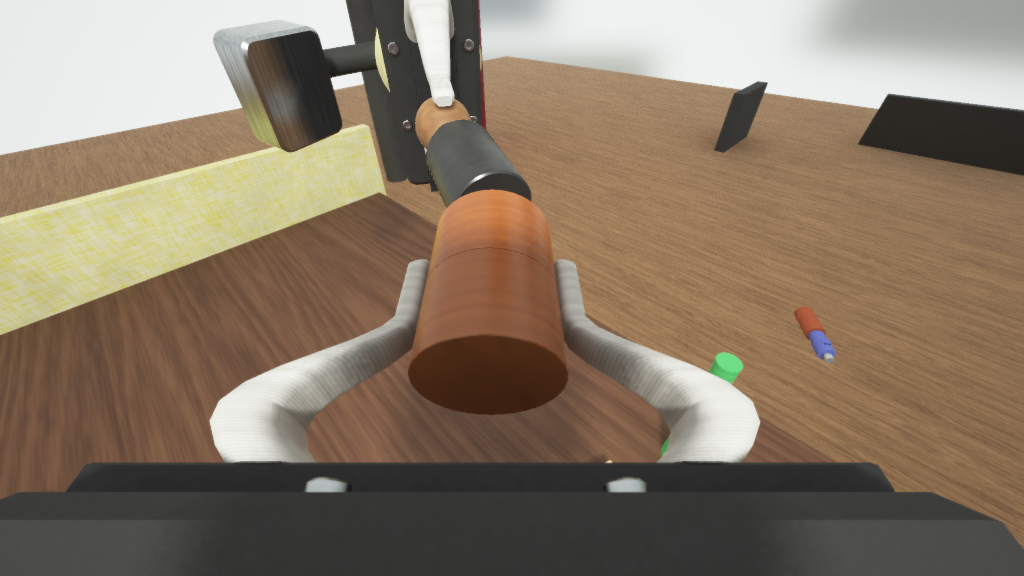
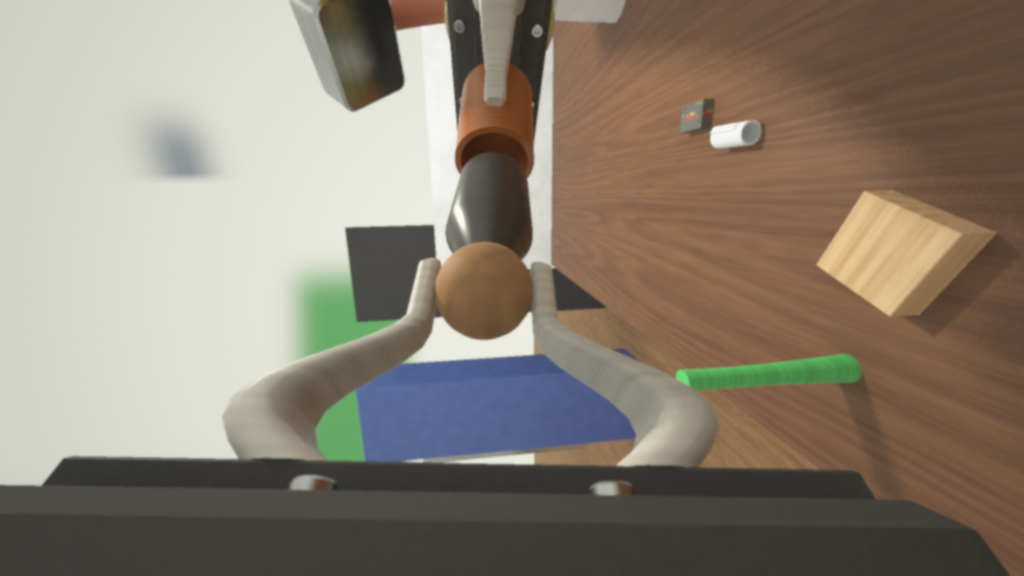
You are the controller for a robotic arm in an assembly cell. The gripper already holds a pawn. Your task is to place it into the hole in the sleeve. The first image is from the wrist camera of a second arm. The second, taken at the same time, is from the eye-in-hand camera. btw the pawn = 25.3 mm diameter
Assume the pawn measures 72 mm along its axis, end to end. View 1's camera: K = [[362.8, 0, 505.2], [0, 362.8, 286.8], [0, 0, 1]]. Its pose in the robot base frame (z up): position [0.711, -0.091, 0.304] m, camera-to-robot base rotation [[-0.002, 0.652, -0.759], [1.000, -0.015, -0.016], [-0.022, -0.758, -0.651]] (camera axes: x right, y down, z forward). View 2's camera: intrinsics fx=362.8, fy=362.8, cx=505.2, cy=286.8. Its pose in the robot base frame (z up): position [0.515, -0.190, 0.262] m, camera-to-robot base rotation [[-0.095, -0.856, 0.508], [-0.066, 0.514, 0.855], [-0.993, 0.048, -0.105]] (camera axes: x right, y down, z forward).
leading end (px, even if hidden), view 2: [493, 186]
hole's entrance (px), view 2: [494, 162]

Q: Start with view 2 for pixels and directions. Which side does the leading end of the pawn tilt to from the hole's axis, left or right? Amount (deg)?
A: right, 1°

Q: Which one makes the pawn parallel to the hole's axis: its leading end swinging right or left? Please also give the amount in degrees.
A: left, 1°
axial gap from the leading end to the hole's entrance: 13.4 mm
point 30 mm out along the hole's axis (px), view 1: [495, 180]

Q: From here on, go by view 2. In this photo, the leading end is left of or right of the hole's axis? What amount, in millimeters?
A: right, 0.1 mm

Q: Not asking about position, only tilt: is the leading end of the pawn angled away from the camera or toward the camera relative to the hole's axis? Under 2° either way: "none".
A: away
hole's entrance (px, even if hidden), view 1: [493, 238]
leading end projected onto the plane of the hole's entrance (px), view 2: [494, 161]
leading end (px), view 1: [493, 210]
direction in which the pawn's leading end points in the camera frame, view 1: [0.35, 0.69, -0.63]
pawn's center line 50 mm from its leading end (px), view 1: [450, 138]
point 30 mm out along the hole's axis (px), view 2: [491, 222]
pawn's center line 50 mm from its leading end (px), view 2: [486, 264]
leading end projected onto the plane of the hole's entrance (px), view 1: [492, 239]

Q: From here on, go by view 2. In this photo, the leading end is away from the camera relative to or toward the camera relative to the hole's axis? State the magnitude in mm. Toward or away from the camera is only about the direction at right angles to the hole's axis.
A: toward, 0.3 mm

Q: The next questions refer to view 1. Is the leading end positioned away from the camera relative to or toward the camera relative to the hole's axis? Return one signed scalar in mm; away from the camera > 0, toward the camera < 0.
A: 0.2
